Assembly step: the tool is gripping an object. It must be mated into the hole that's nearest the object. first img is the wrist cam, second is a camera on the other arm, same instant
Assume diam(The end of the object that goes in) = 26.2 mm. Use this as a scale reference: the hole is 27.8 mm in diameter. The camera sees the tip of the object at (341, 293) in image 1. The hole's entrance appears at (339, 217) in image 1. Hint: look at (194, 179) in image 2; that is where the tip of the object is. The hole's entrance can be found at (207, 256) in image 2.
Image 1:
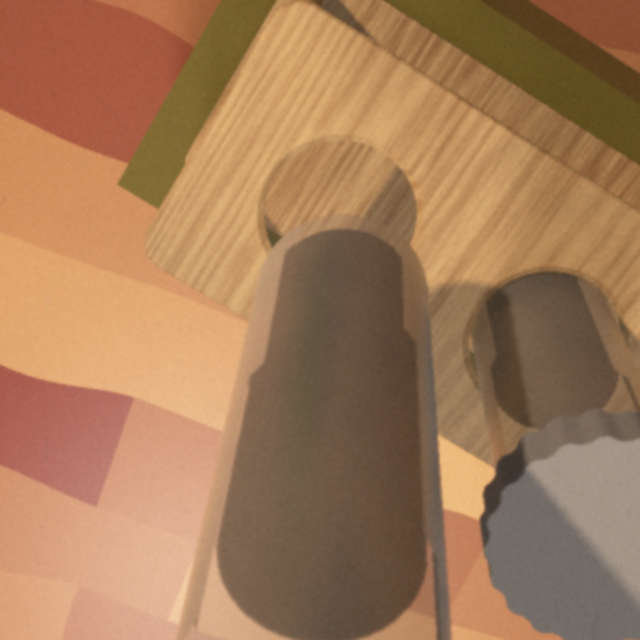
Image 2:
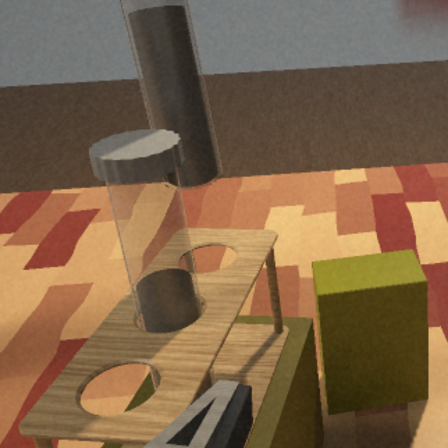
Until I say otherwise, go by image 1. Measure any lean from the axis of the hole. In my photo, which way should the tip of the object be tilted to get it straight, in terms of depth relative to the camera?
Away from the camera
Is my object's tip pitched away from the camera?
No.
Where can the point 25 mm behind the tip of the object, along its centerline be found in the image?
(336, 361)
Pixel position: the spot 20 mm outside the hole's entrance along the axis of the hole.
(337, 250)
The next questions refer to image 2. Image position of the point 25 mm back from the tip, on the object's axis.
(182, 127)
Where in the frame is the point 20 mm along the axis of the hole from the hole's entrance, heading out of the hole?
(201, 220)
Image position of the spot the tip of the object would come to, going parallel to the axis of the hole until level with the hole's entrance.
(207, 258)
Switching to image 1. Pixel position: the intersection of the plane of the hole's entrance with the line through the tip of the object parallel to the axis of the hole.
(347, 218)
